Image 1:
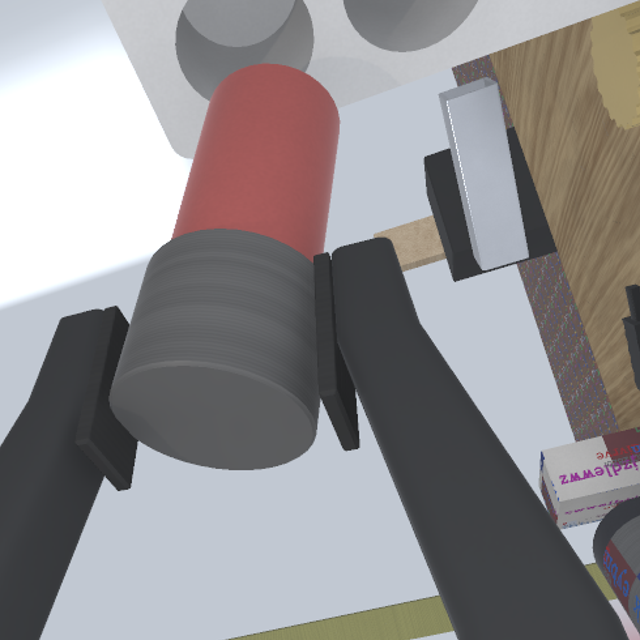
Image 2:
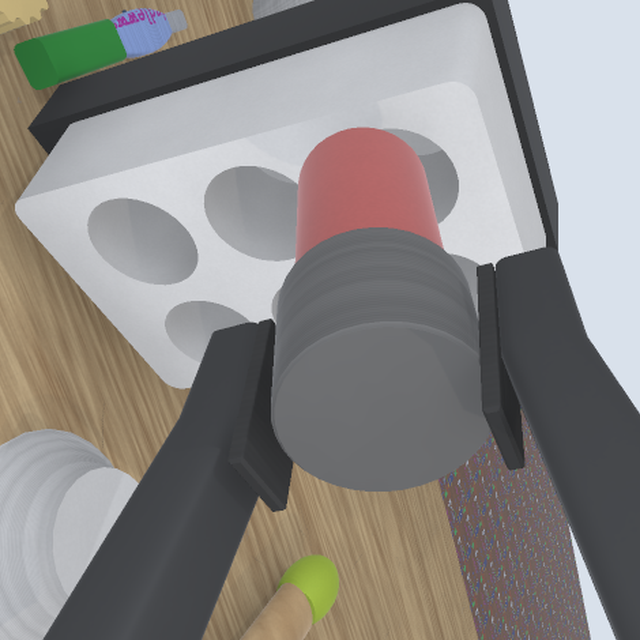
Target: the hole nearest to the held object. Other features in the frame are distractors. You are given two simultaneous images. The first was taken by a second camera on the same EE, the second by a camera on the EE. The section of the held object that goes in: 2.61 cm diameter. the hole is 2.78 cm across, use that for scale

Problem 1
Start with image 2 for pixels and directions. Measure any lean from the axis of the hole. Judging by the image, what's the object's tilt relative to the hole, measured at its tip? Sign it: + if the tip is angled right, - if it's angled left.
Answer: -9°
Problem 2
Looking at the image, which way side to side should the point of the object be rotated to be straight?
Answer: Right
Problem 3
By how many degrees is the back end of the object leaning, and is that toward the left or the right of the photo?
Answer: 9°, toward the right.
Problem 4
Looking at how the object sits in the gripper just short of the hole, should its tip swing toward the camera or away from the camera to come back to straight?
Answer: Its tip should swing 13° toward the camera.
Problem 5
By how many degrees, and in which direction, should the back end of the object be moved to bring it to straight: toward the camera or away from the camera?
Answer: 13°, away from the camera
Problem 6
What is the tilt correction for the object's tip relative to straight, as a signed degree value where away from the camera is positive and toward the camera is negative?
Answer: -13°
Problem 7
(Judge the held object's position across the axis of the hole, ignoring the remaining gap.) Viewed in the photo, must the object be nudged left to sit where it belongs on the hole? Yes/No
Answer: No
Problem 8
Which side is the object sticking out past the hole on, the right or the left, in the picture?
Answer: left
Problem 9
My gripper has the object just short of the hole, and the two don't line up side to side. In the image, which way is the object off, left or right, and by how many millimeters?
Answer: Left, 6.9 mm
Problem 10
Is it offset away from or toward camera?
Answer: Toward
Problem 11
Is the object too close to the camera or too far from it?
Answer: Too close
